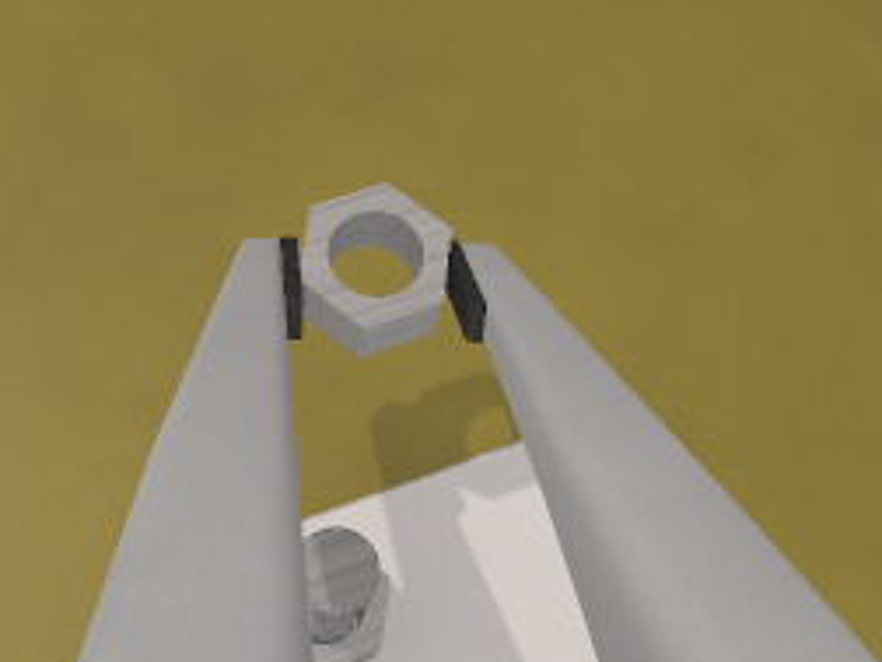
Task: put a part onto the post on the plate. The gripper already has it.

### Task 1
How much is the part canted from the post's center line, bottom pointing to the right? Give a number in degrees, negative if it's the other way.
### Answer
2

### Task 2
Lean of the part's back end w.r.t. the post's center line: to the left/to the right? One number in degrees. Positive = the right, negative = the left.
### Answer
-2

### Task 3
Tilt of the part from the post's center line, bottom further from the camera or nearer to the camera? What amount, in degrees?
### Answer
further, 1 deg

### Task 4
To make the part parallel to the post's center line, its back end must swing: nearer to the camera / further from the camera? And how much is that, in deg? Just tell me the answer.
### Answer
further, 1 deg

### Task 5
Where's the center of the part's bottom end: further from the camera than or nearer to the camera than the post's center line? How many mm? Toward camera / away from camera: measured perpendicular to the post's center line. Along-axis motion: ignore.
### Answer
further, 39.0 mm

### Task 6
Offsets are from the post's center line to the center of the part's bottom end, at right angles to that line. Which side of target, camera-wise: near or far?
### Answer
Far.
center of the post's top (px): (337, 569)
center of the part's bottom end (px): (370, 286)
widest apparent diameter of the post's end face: 88 px
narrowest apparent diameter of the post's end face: 84 px
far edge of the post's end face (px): (349, 528)
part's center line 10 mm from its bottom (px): (375, 254)
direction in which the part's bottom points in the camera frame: [0.00, 0.43, 0.91]
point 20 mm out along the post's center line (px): (352, 530)
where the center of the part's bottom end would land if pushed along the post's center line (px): (367, 298)
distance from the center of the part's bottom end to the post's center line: 39.6 mm
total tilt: 2 deg
